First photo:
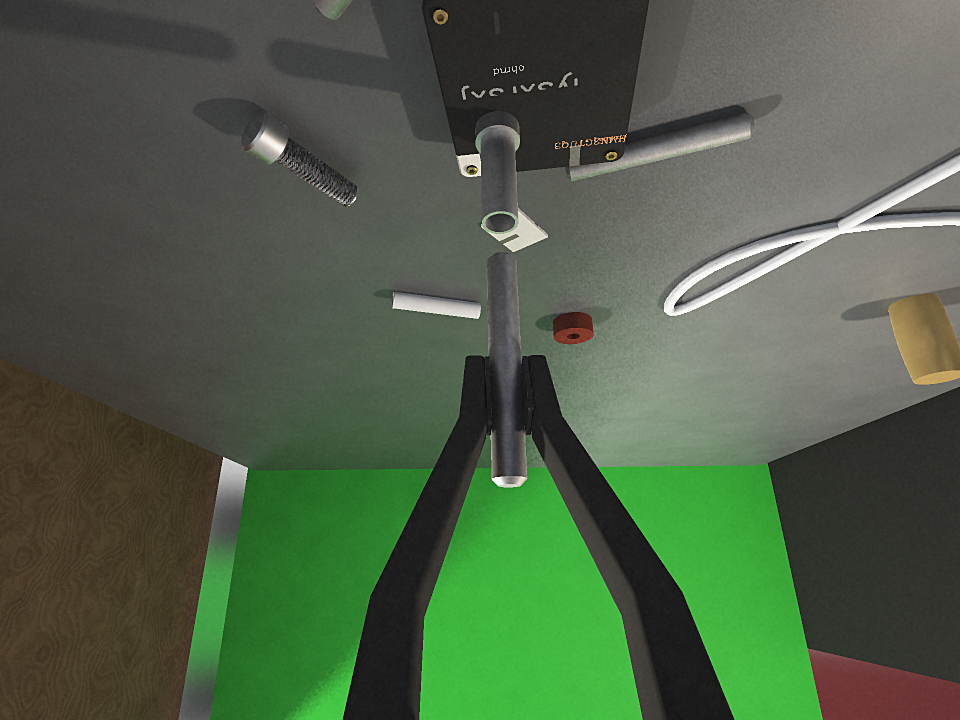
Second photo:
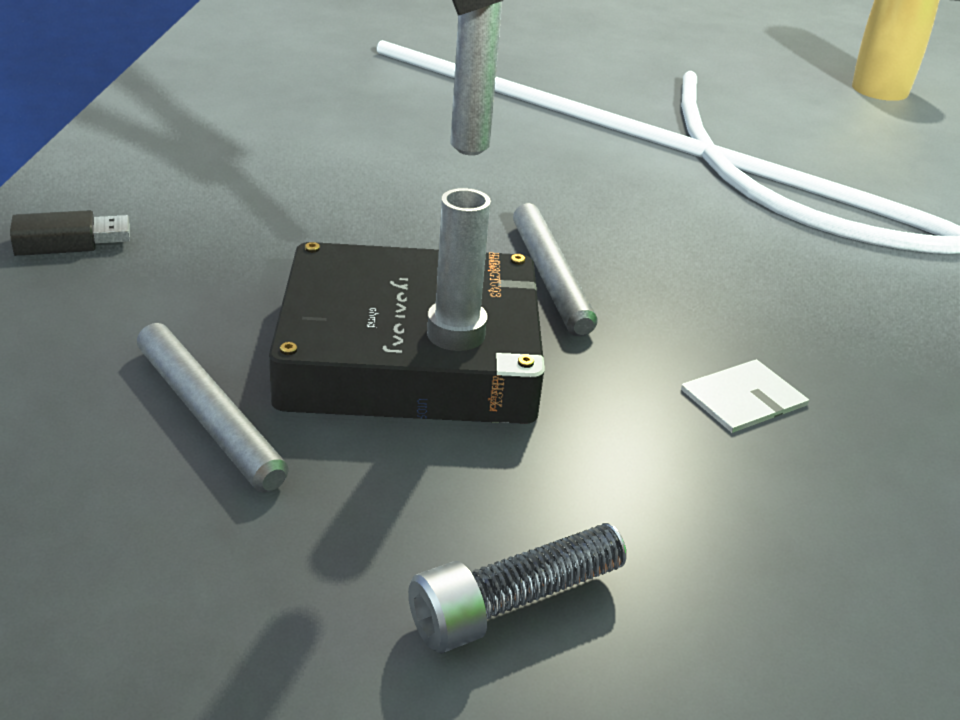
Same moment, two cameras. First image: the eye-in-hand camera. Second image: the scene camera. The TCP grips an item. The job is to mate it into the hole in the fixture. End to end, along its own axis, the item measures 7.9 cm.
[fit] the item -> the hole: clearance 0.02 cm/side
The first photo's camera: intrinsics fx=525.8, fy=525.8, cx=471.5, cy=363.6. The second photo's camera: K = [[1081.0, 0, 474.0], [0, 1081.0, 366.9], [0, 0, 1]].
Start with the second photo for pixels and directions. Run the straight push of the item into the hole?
Yes. It's lined up and straight, so guide it straight in.
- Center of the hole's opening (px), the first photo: (500, 223)
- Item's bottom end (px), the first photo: (501, 257)
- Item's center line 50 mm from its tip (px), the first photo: (506, 391)
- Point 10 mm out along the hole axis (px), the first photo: (500, 246)
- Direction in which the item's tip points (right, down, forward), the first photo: [-0.01, -0.93, 0.37]
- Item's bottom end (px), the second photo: (469, 150)
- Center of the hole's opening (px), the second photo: (466, 199)
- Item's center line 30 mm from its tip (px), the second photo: (477, 39)
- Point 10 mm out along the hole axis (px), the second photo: (468, 166)
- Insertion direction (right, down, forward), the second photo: [-0.07, 0.81, 0.58]
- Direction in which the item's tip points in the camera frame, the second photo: [-0.07, 0.81, 0.58]
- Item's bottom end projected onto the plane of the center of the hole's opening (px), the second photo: (466, 199)
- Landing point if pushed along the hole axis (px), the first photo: (500, 223)
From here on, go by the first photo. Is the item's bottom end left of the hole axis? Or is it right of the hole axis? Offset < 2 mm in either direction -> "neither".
neither
